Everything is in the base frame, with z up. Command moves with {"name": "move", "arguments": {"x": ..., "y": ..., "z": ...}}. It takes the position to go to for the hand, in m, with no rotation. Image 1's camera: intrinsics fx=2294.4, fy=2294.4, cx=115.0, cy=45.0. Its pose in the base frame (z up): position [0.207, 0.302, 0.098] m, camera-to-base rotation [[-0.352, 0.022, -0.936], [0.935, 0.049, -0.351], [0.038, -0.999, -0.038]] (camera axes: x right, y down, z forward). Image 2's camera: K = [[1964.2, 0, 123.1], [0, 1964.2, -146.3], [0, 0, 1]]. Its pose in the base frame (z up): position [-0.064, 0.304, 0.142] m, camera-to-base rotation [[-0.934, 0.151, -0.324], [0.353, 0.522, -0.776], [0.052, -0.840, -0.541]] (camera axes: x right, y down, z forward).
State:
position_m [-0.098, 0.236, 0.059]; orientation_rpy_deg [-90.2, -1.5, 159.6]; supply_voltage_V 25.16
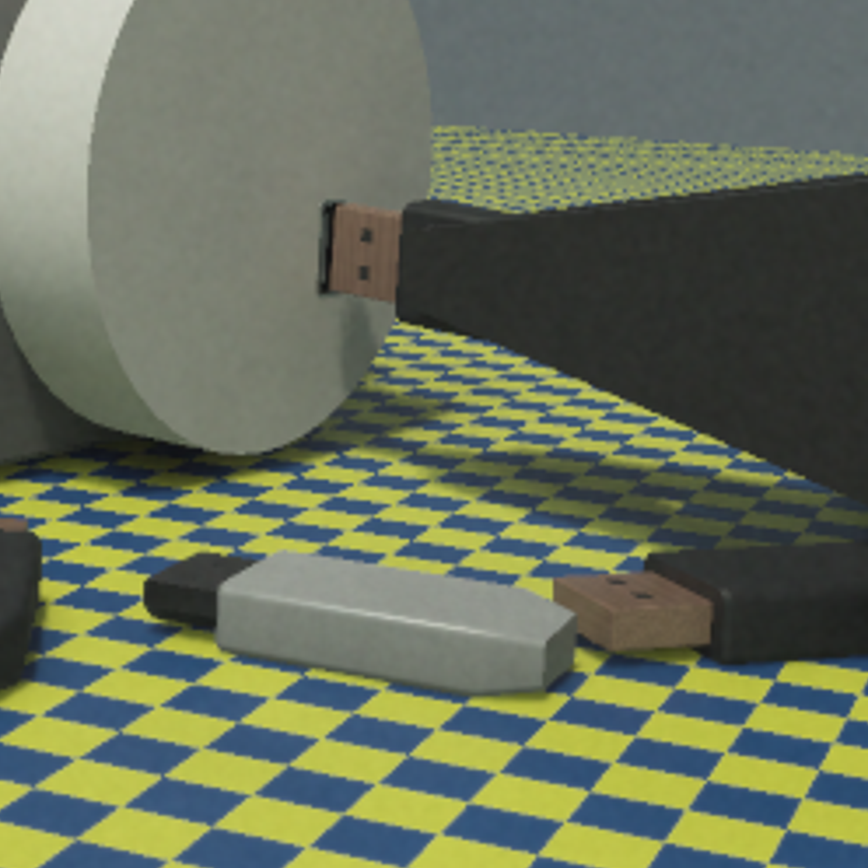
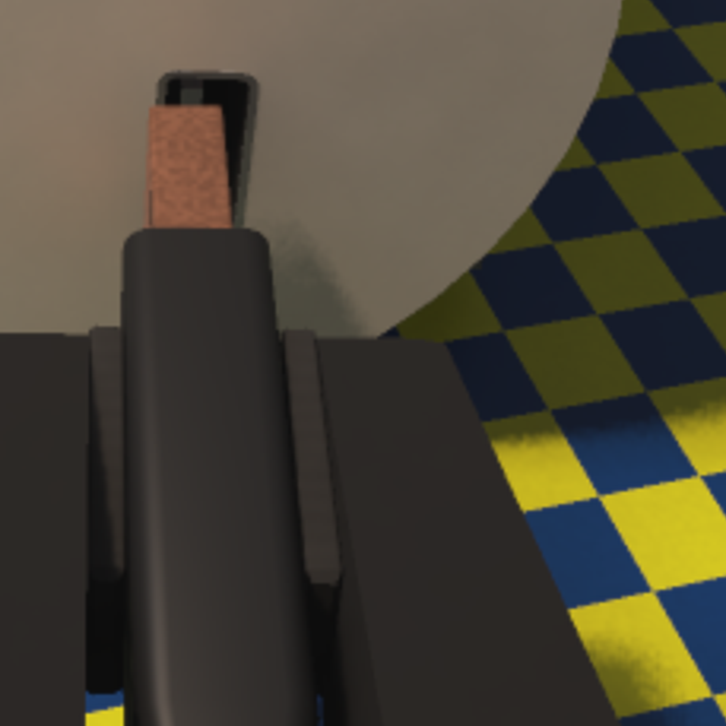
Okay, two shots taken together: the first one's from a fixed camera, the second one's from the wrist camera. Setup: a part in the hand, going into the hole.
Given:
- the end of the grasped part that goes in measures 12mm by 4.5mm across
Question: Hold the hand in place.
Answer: {"name": "move", "arguments": {"x": -0.098, "y": 0.236, "z": 0.059}}

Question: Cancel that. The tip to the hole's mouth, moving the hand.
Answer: {"name": "move", "arguments": {"x": -0.100, "y": 0.234, "z": 0.058}}
